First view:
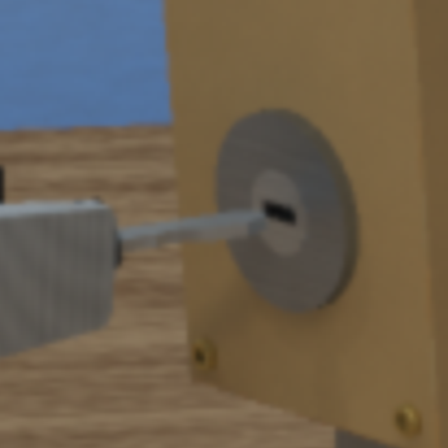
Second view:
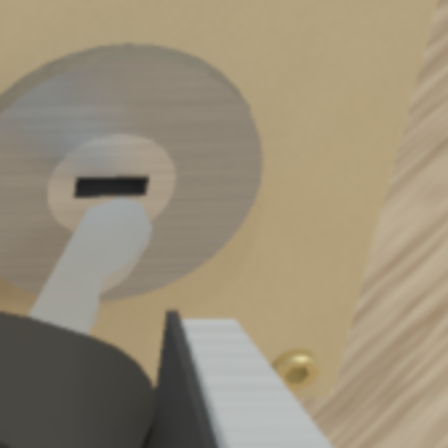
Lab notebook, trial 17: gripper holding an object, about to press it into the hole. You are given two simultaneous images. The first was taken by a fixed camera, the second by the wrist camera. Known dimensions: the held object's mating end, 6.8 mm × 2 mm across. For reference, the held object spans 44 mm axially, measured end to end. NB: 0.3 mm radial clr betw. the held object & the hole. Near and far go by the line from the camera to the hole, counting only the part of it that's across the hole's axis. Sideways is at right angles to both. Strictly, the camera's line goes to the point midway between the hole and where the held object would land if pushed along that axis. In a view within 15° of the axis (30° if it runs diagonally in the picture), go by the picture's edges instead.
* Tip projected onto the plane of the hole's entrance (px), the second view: [123, 186]
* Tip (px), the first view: [265, 220]
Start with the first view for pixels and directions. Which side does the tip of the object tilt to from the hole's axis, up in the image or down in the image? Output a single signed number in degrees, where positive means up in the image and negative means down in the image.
-8
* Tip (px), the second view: [129, 208]
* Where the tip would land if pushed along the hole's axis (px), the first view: [284, 214]
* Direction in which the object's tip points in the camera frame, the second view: [0.43, -0.65, 0.63]
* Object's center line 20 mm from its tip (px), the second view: [62, 333]
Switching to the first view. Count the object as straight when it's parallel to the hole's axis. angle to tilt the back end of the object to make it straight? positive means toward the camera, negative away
+28°
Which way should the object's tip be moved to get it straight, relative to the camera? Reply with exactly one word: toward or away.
away
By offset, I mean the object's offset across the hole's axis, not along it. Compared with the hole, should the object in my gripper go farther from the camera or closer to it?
It should go farther from the camera.
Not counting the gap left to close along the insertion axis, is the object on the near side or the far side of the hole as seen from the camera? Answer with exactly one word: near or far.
near
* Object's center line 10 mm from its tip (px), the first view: [195, 230]
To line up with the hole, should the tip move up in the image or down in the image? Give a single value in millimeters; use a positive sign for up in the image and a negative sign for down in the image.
+1
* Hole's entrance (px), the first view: [279, 212]
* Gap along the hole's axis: 3 mm
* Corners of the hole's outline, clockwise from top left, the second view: [75, 177], [149, 174], [146, 196], [72, 198]
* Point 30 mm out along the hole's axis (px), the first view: [105, 263]
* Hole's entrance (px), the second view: [111, 186]
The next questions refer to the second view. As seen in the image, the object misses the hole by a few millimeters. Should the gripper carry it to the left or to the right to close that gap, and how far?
To the left, 1 mm
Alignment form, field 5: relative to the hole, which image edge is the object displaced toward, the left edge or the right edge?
Right edge
